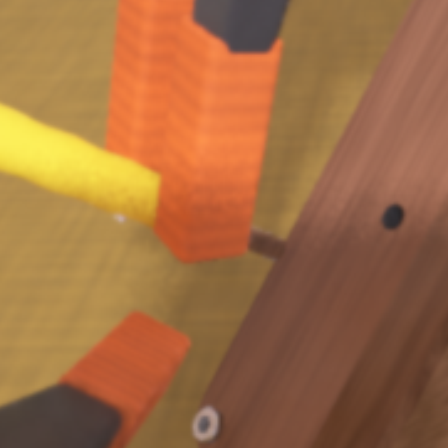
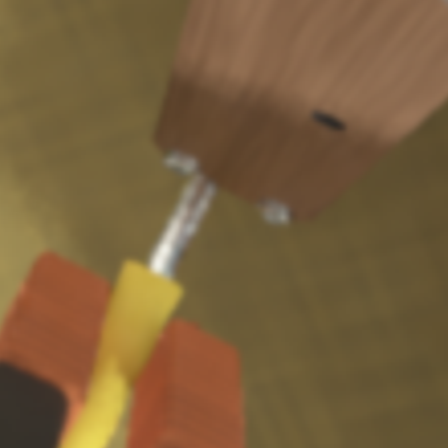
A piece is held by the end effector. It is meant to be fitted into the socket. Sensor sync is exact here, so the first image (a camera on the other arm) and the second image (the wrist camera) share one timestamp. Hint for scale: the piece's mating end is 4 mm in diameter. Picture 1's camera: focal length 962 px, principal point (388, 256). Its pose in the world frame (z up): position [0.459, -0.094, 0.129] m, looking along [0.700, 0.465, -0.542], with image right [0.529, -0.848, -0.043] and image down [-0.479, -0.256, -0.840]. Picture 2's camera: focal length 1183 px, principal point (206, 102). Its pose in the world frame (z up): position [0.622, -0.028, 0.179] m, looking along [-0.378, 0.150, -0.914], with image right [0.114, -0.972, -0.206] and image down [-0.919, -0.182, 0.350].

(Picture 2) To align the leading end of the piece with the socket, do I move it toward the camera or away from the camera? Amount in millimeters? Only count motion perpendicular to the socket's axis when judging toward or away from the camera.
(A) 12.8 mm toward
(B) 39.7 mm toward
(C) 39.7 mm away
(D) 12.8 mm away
A

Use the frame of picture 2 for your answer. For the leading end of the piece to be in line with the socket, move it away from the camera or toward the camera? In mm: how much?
Toward, 12.8 mm

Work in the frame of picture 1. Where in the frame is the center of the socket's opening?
(392, 216)

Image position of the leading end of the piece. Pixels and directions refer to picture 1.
(277, 249)

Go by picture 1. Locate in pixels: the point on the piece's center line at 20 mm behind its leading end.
(181, 210)

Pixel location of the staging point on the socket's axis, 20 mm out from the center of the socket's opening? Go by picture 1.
(309, 175)

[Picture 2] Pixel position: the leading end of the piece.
(203, 180)

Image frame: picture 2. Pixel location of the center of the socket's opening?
(328, 121)

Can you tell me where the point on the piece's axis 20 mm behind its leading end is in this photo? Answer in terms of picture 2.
(129, 325)

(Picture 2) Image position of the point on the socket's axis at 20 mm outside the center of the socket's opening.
(254, 274)

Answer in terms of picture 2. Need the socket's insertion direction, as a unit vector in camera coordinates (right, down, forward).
[0.44, -0.85, 0.30]

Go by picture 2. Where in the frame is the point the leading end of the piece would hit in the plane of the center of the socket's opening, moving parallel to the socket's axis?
(237, 113)

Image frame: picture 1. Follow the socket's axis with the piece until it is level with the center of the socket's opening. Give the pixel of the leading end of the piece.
(317, 265)

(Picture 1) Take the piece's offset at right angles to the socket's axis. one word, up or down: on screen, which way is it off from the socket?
down
